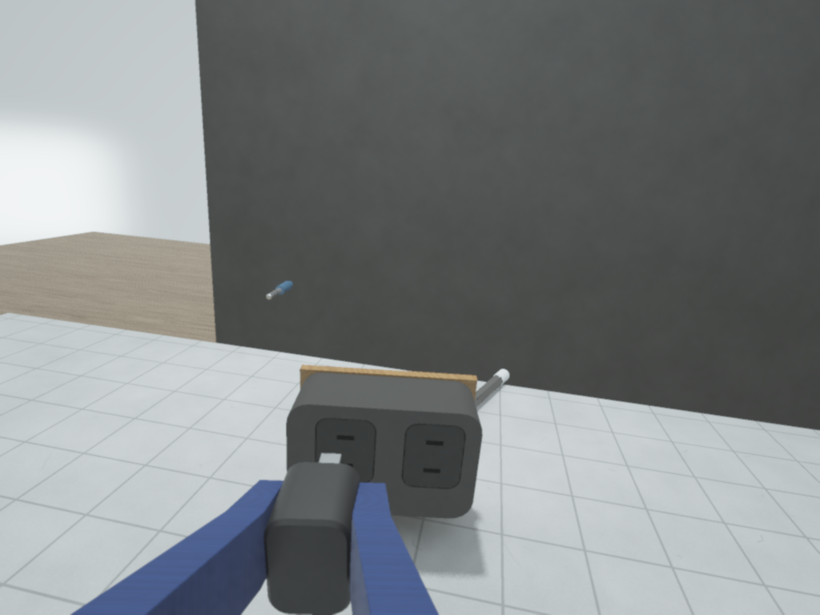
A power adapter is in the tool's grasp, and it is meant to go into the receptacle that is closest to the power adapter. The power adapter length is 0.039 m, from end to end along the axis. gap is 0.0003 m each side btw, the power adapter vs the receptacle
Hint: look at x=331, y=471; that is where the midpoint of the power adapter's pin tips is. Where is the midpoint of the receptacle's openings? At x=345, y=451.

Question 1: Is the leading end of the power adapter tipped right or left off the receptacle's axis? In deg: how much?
0°
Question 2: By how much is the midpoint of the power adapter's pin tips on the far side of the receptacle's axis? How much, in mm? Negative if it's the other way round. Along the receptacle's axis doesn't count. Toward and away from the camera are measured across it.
-9.6
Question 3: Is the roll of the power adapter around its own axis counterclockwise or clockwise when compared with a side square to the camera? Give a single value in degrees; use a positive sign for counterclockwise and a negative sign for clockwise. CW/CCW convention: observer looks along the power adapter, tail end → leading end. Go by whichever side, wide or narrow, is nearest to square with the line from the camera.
12
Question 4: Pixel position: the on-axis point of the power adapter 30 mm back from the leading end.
x=314, y=542
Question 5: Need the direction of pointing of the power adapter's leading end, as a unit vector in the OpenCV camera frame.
[-0.01, -0.31, 0.95]
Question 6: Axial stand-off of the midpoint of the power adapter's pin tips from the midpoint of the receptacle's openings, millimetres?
25.4 mm
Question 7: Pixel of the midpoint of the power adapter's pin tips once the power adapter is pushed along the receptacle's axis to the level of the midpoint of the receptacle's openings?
x=342, y=429
